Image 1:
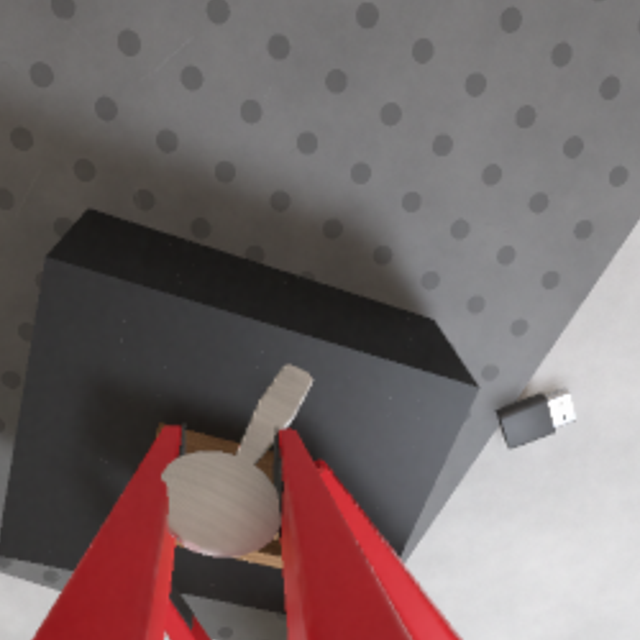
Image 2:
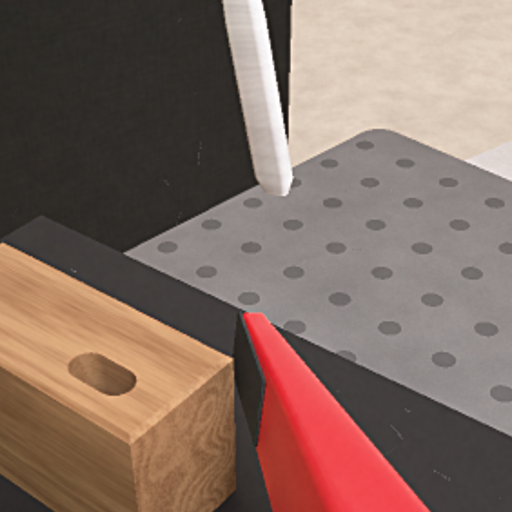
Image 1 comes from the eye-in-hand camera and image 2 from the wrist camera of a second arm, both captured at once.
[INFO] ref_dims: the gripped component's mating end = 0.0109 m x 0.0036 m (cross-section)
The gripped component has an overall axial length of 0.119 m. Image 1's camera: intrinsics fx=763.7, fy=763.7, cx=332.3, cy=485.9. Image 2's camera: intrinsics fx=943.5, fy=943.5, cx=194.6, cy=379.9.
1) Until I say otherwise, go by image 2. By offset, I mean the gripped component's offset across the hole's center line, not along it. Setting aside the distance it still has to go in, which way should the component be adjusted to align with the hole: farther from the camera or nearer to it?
Nearer
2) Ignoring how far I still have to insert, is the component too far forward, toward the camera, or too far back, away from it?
It's too far back.
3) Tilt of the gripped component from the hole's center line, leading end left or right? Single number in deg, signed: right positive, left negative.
10
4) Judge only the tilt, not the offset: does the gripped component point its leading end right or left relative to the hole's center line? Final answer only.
right
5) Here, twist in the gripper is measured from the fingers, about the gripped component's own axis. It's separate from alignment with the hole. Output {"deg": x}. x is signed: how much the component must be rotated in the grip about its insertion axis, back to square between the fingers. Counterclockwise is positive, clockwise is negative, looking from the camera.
{"deg": 22}
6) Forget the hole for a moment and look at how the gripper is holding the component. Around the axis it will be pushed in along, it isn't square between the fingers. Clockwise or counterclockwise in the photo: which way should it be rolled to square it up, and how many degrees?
counterclockwise, 22 degrees
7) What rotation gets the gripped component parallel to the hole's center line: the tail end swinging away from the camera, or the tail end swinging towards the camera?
towards
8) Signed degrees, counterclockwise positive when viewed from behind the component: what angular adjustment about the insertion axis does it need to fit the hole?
+7
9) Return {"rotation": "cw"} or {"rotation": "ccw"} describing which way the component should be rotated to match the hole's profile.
{"rotation": "ccw"}
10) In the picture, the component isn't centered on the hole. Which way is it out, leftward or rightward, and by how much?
Rightward, 38 mm
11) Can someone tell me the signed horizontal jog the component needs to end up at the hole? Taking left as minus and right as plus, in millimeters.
-38 mm
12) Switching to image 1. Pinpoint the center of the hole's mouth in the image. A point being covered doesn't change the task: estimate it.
(270, 546)
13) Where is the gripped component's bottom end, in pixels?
(299, 372)
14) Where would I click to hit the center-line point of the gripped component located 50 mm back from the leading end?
(268, 423)
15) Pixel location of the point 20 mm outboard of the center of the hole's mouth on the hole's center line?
(271, 578)
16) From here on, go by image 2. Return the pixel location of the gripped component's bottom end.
(276, 193)
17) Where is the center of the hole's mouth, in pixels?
(101, 373)
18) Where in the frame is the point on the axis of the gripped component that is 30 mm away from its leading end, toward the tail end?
(253, 64)
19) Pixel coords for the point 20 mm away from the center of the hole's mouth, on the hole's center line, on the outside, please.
(89, 287)
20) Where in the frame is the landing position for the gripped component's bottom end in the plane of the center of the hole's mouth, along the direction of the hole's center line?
(276, 196)
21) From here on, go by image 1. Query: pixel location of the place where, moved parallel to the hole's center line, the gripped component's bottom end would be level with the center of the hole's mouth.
(299, 370)
